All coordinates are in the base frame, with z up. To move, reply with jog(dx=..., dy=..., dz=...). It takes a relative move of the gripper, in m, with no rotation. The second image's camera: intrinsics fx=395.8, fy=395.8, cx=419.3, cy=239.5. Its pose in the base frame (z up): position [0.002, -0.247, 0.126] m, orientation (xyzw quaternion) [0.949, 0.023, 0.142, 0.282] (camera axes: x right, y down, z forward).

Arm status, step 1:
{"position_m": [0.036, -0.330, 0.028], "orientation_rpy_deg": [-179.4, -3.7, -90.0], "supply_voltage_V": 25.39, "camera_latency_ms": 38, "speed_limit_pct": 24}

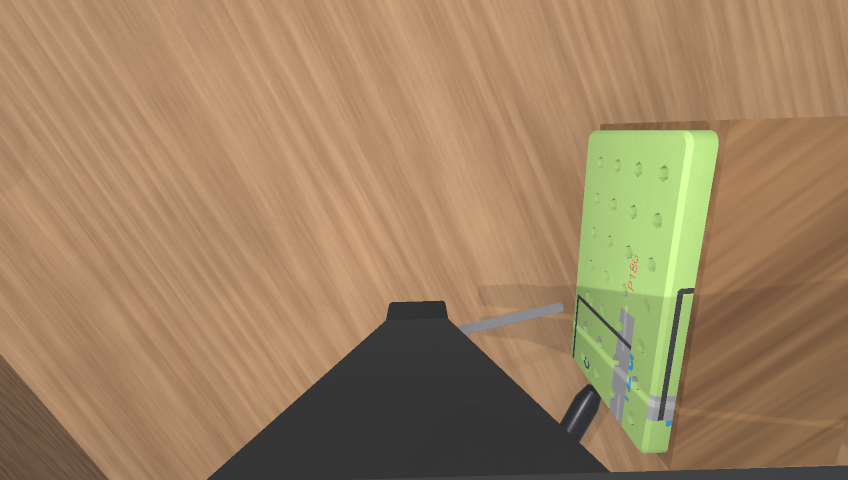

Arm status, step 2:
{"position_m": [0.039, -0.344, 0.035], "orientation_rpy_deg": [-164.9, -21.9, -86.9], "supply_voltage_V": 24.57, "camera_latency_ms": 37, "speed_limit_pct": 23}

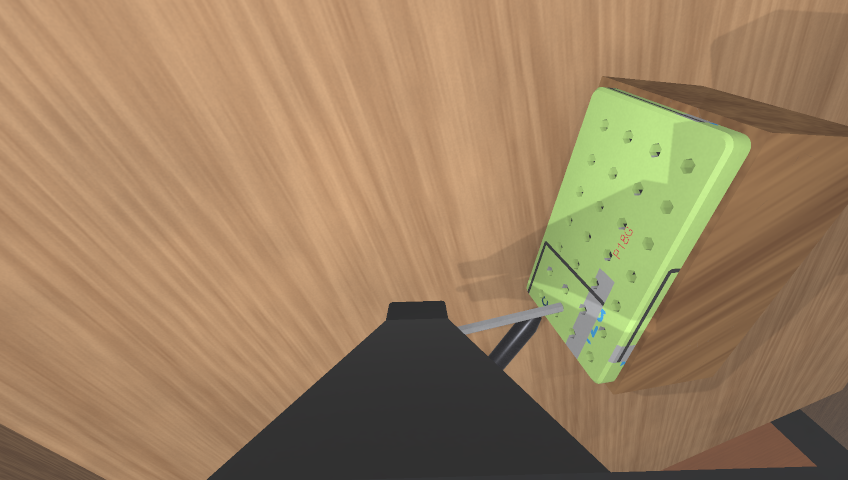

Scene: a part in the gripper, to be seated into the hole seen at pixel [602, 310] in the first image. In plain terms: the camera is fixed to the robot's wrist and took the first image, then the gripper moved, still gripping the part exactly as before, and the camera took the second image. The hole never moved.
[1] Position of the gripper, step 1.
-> [0.036, -0.330, 0.028]
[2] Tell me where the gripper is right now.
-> [0.039, -0.344, 0.035]
